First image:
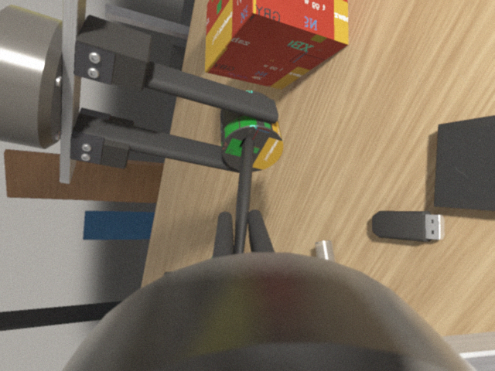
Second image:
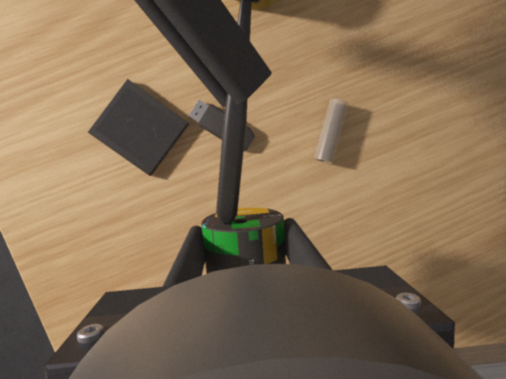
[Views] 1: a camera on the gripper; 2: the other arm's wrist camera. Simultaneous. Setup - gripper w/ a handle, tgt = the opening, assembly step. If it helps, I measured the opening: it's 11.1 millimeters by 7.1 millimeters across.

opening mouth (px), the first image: (246, 144)
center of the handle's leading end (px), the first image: (248, 140)
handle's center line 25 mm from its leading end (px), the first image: (245, 172)
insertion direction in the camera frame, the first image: [-0.09, -0.75, 0.66]
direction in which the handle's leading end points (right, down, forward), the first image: [0.05, -0.82, 0.56]
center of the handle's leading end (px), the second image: (225, 221)
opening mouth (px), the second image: (235, 221)
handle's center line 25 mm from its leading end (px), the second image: (230, 168)
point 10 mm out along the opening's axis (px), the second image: (233, 201)
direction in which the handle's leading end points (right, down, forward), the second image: [-0.11, 0.96, 0.26]
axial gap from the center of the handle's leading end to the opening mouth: 1 mm
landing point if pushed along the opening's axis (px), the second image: (226, 222)
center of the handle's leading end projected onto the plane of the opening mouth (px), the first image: (248, 139)
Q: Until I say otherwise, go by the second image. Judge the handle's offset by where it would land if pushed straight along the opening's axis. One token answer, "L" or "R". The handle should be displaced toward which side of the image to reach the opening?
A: R
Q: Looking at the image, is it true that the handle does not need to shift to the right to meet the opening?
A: No
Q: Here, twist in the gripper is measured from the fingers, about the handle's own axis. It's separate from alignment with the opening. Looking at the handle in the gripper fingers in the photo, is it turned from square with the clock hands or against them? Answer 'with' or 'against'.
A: with
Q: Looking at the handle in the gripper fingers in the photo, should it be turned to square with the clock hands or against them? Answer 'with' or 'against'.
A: against
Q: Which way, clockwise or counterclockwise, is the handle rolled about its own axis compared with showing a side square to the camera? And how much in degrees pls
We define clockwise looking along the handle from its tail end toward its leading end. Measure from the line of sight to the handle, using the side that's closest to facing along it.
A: 1° clockwise
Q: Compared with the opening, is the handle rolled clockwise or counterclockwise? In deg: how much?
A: 2° clockwise
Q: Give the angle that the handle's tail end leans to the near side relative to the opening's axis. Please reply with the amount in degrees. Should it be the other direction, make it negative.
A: 5
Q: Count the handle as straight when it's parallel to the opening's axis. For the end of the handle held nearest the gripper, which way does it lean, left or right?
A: right
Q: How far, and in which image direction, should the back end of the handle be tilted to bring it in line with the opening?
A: 10° to the left
